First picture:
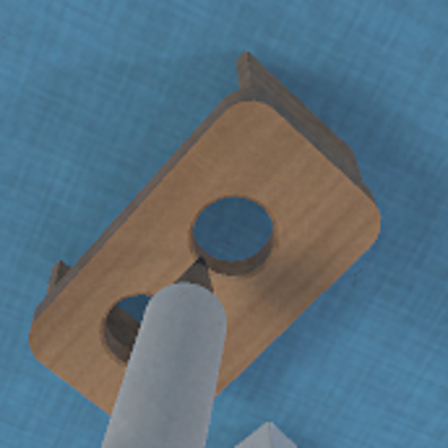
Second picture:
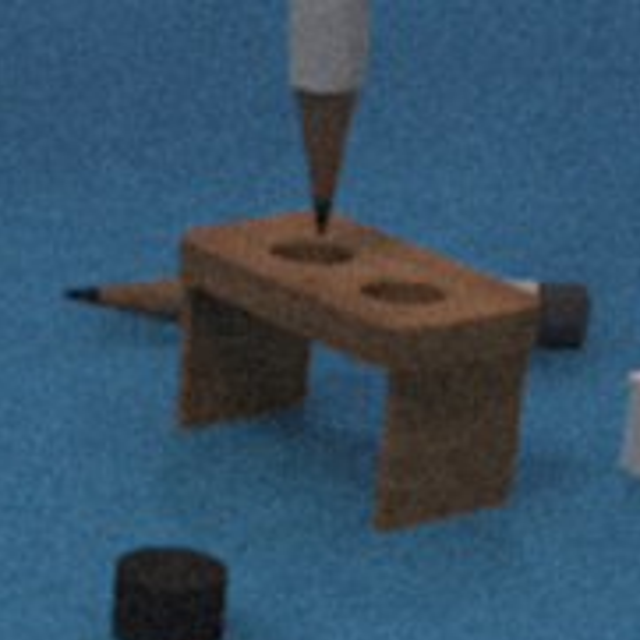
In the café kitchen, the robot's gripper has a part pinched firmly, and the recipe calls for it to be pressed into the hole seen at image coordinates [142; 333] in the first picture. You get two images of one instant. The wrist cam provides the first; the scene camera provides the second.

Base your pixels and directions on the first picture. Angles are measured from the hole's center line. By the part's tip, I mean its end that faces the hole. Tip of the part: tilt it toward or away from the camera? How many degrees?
Toward, 2°
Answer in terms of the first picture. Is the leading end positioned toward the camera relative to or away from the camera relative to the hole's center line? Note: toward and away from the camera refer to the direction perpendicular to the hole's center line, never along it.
toward
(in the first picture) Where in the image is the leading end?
[201, 260]
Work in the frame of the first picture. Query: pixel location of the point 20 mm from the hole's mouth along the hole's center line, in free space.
[140, 381]
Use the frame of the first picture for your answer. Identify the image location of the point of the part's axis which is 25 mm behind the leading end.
[188, 312]
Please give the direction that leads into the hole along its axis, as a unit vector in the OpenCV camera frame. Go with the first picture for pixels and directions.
[0.01, -0.57, 0.82]
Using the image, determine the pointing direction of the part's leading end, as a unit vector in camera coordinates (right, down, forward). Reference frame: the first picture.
[0.11, -0.53, 0.84]
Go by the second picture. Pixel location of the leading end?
[321, 235]
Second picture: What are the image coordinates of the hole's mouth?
[403, 289]
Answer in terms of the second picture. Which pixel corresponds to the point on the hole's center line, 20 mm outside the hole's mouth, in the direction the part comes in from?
[415, 179]
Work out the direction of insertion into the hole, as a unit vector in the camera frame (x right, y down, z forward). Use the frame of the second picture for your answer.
[-0.04, 0.87, 0.49]
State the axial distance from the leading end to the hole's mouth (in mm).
5
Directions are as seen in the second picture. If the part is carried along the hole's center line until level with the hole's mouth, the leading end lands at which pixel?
[318, 261]
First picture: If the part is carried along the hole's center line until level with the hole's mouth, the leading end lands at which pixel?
[200, 249]
